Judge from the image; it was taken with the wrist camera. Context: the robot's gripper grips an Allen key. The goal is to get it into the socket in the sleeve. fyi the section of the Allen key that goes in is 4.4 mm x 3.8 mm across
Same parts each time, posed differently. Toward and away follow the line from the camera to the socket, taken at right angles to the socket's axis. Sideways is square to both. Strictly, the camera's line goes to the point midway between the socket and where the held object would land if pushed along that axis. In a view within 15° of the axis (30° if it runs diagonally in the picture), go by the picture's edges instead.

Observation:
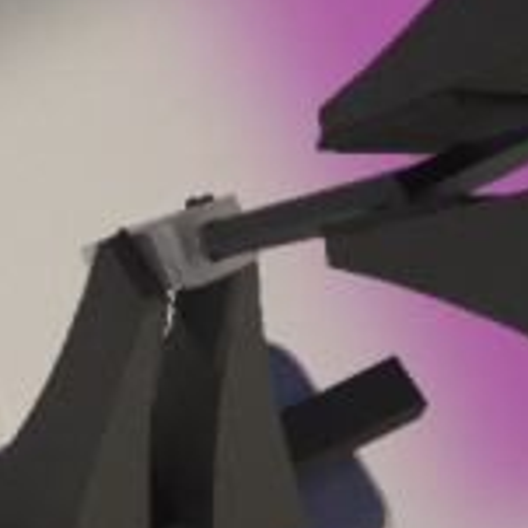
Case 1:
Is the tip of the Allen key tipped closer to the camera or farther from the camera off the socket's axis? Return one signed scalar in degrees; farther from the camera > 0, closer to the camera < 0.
0
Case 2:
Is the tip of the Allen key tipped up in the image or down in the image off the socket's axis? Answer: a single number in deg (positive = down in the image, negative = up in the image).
0
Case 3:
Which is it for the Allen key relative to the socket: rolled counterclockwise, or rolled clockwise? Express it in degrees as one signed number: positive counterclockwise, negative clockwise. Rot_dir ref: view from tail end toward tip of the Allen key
0

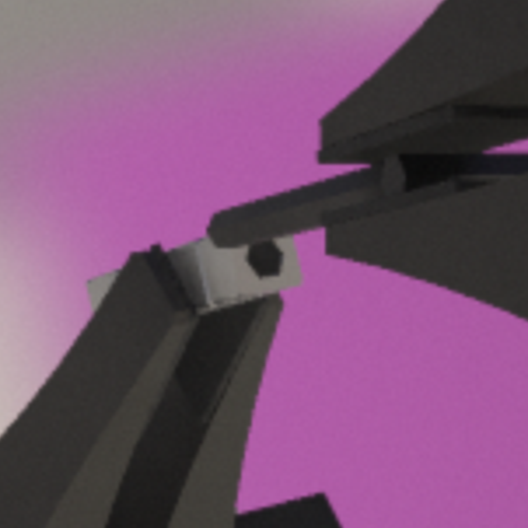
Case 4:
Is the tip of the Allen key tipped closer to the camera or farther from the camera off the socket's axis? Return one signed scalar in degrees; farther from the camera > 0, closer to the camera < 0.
10
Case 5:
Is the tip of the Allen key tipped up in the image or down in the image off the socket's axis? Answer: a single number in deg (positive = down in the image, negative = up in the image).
-2
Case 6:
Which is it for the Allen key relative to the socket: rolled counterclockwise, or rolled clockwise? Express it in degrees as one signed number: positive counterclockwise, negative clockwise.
-8

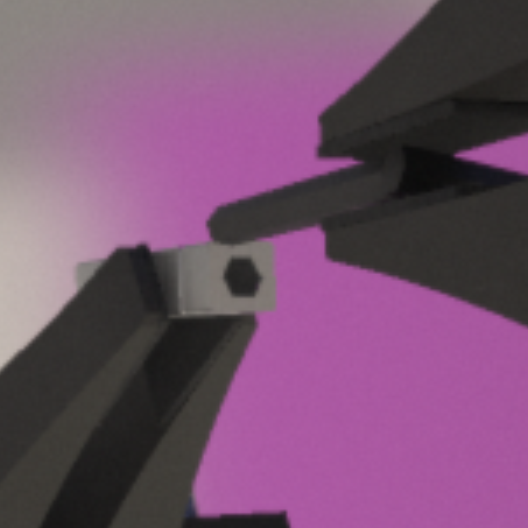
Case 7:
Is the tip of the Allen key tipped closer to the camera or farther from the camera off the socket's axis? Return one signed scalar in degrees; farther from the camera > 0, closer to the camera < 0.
8
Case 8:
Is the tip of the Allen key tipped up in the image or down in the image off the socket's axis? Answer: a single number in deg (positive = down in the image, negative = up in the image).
2
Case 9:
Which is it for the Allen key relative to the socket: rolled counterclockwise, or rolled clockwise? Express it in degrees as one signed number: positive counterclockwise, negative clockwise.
-11

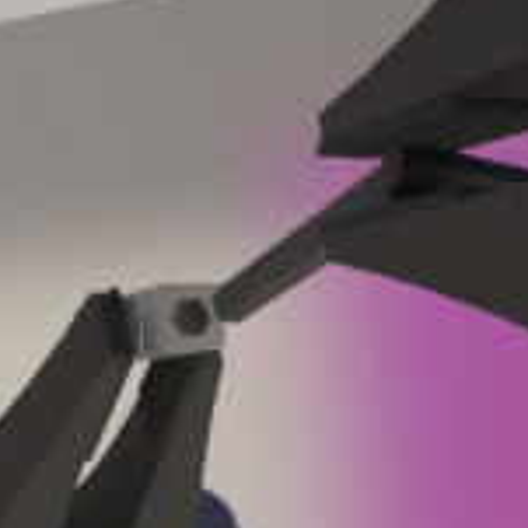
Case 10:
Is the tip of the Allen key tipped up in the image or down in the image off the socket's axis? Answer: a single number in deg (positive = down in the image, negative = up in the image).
9
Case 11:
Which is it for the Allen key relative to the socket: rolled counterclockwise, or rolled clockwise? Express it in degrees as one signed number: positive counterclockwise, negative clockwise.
-11

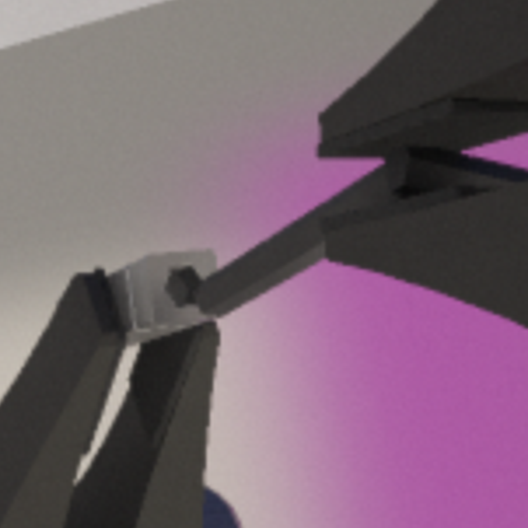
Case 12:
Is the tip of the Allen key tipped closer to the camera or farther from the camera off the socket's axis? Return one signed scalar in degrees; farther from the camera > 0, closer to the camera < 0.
-3
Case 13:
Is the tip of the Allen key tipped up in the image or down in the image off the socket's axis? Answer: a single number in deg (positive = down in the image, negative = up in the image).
5
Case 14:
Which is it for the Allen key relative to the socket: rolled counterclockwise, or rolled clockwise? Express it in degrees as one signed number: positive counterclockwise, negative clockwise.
-15

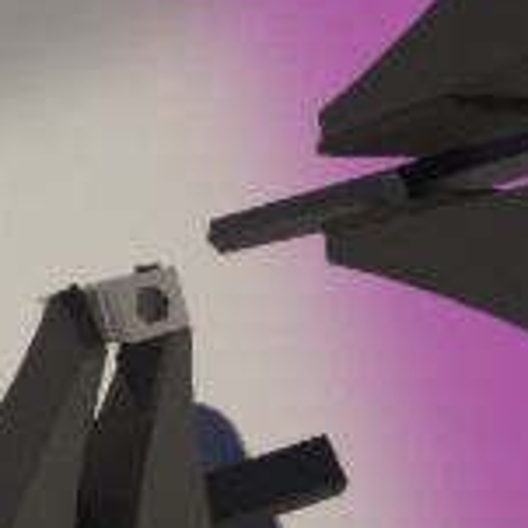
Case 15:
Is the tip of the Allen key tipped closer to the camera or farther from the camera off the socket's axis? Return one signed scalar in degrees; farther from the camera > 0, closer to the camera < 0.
0
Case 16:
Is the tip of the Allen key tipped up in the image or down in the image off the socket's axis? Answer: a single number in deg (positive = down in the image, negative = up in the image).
0
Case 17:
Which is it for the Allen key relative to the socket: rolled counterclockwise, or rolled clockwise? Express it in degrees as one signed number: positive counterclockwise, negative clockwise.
0
